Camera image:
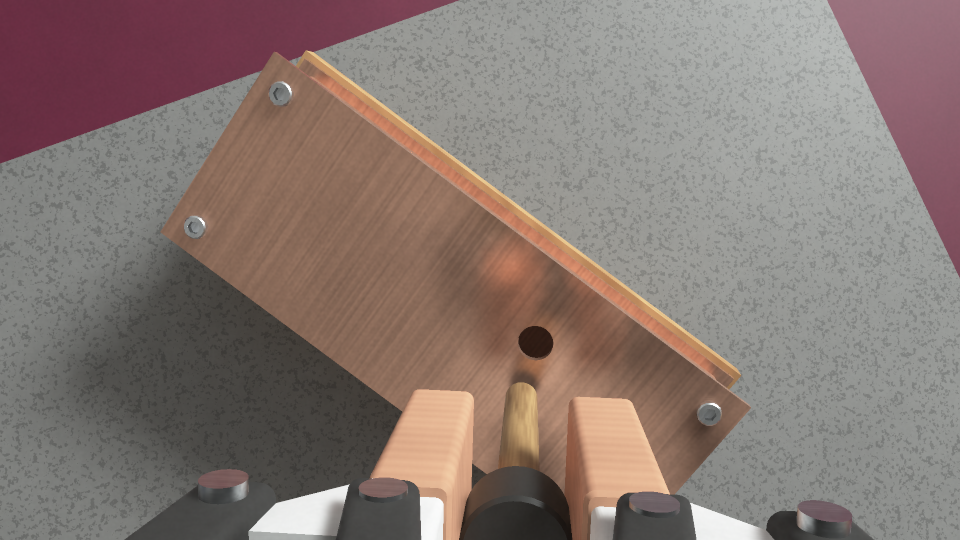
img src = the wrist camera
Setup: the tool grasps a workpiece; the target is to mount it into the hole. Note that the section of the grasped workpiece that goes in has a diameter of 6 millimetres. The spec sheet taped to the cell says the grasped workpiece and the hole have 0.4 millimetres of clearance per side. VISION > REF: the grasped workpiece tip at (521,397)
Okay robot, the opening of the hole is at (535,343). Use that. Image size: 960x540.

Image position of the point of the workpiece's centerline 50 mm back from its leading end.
(516,515)

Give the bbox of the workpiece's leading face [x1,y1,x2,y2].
[505, 382, 537, 413]

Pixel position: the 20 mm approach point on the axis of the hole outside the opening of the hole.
(529,375)

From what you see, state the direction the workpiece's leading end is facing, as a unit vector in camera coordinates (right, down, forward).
[0.06, -0.14, 0.99]

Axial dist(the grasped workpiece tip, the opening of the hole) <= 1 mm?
No

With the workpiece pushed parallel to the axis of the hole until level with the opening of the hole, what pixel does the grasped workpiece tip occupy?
(522,391)

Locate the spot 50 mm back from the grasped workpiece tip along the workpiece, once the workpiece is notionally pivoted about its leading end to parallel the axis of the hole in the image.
(493,530)

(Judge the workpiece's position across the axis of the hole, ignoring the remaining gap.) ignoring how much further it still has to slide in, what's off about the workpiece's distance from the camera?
it's too far

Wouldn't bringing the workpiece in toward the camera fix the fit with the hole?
Yes

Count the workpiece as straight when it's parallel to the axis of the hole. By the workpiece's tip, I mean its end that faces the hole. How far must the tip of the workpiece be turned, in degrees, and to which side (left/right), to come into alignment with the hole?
3 degrees, right

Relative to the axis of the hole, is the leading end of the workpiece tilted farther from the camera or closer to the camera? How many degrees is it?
Farther, 3°

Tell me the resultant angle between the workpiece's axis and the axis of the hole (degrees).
4°
